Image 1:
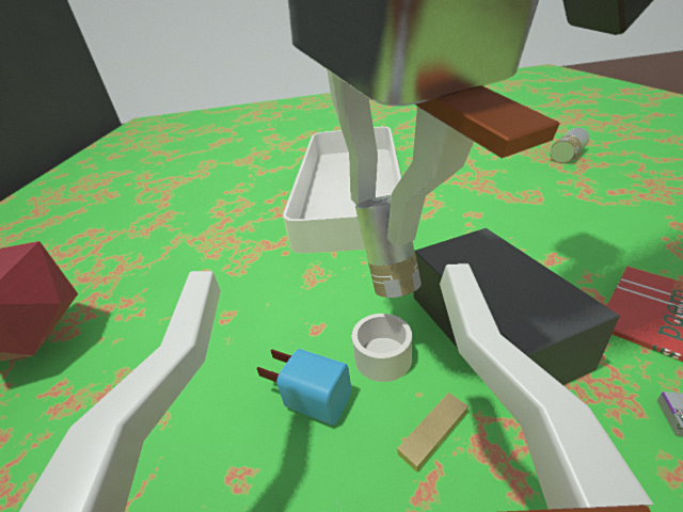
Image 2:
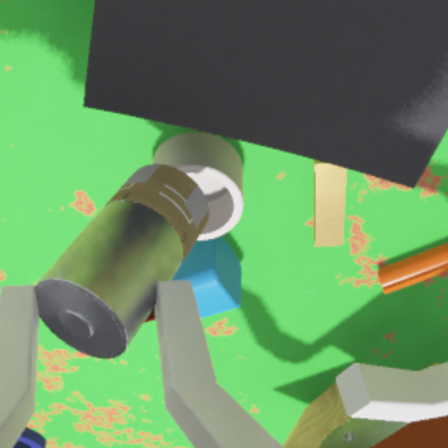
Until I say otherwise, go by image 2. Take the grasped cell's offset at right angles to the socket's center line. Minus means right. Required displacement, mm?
-8 mm
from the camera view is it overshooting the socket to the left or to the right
to the left
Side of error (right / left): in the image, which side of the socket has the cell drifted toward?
Left
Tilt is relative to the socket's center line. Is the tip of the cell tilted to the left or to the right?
The tip is tilted to the right.
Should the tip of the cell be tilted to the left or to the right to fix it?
The tip should be tilted to the left.
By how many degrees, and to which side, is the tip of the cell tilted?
19° to the right
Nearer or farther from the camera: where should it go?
farther
